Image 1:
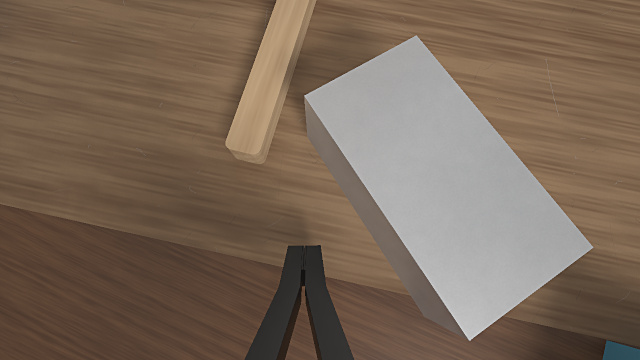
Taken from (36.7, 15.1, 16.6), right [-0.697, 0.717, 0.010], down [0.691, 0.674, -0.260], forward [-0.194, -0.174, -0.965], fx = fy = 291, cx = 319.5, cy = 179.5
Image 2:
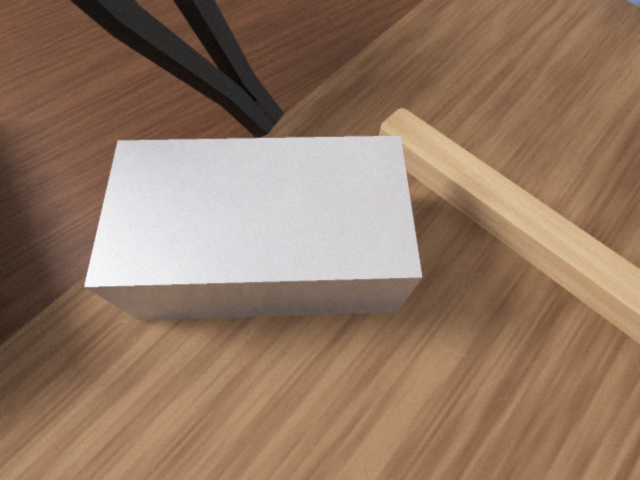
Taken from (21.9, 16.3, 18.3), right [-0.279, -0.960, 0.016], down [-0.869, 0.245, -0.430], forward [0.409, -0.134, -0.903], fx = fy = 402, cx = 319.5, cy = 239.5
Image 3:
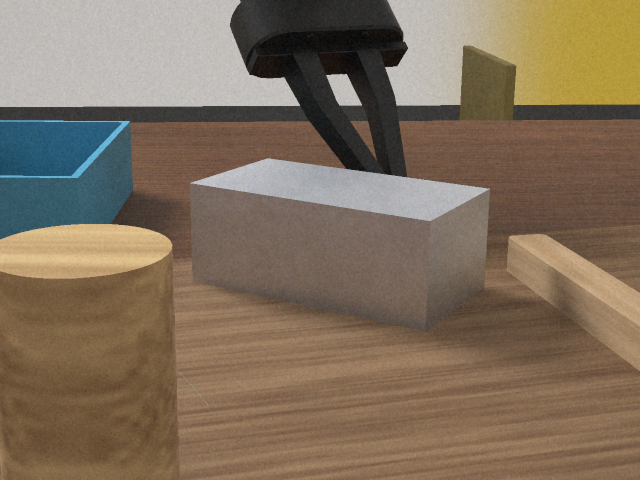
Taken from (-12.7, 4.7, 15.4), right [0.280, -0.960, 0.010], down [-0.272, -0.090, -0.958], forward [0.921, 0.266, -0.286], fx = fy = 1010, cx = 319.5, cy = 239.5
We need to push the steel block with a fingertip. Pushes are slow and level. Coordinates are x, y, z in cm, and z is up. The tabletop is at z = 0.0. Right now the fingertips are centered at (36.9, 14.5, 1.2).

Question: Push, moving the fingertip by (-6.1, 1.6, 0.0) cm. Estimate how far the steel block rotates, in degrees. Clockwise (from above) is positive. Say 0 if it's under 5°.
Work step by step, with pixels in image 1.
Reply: The push goes from (304, 253) to (404, 191).
In image 1, it goes mostly right.
The center of mass is at (420, 180). Projected to the push's height, it's at (413, 185).
The push's line passes through the center of mass.
Pushing right, through the center of mass, slides it with almost no turn.
Answer: 0

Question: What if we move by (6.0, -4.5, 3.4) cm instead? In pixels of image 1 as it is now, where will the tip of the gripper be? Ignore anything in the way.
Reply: (108, 285)

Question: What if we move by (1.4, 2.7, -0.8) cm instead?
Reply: (322, 311)

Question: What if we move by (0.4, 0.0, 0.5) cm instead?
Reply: (298, 259)
